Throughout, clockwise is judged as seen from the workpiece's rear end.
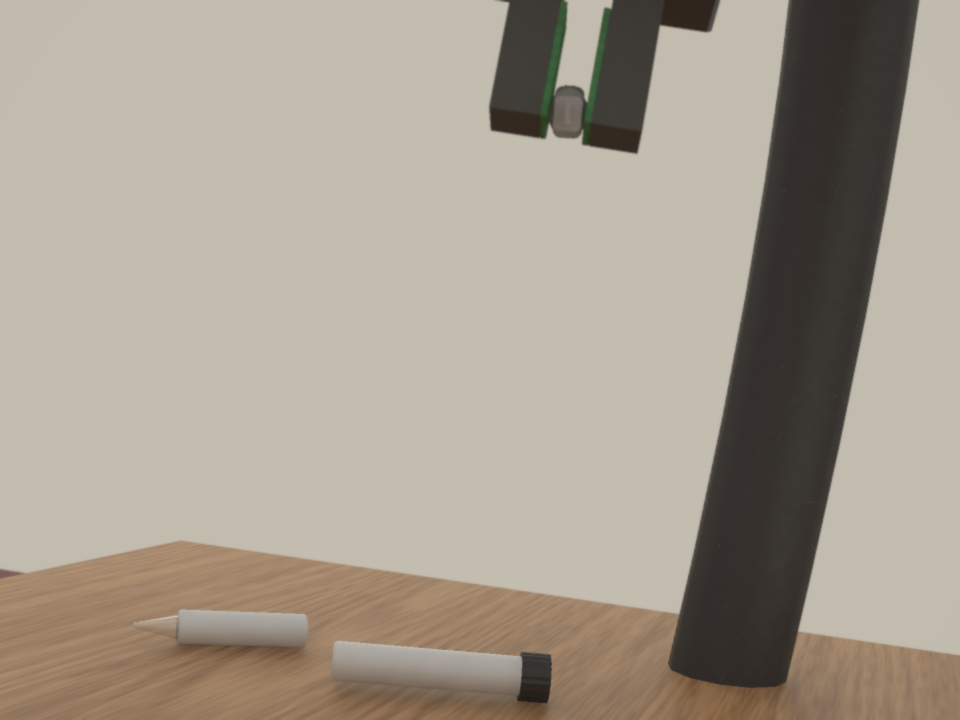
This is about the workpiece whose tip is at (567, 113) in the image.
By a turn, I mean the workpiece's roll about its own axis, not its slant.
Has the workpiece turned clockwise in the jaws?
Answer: Yes
